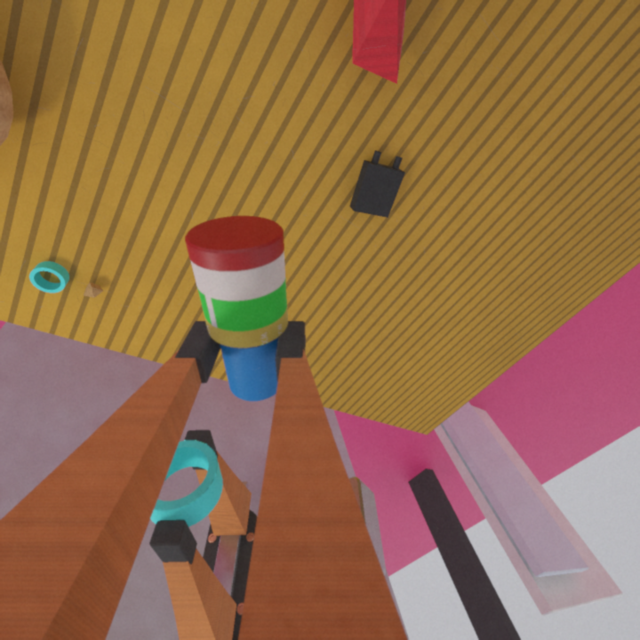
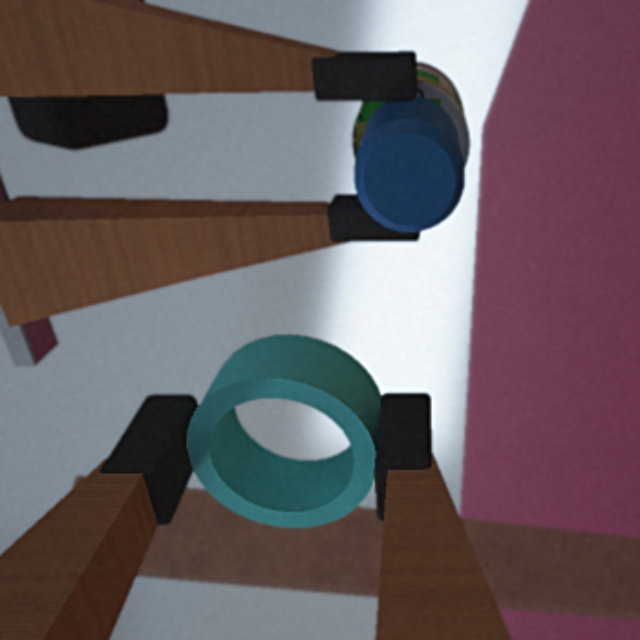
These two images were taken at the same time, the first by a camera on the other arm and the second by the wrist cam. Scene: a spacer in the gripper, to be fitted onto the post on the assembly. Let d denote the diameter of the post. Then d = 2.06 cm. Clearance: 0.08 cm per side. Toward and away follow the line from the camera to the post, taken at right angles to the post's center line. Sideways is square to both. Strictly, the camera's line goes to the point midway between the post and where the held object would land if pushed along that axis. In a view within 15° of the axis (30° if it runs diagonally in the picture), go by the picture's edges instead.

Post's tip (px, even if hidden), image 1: (257, 383)
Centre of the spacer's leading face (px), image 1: (178, 472)
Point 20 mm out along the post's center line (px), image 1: (262, 417)
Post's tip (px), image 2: (409, 181)
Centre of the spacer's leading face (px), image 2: (299, 409)
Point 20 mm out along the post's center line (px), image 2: (407, 216)
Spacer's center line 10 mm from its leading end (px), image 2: (287, 444)
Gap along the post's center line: 28 mm
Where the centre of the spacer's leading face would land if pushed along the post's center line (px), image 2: (320, 333)
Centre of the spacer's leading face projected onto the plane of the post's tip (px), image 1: (157, 427)

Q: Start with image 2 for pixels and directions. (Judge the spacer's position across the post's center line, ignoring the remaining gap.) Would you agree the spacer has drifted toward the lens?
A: No

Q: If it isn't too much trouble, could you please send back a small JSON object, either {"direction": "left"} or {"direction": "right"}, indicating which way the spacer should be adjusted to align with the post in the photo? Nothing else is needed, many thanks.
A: {"direction": "right"}

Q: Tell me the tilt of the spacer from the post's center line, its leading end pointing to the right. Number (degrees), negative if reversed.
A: 3

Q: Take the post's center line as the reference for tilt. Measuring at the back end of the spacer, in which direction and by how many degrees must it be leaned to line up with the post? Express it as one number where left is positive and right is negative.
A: -3°

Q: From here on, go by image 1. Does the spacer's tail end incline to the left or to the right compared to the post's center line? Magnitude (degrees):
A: Left, 1°

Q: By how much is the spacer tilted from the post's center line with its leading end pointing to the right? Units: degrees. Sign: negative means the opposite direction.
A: 1

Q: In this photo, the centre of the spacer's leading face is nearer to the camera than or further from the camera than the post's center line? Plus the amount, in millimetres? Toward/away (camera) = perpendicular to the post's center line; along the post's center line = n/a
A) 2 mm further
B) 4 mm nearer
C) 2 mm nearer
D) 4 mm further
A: B
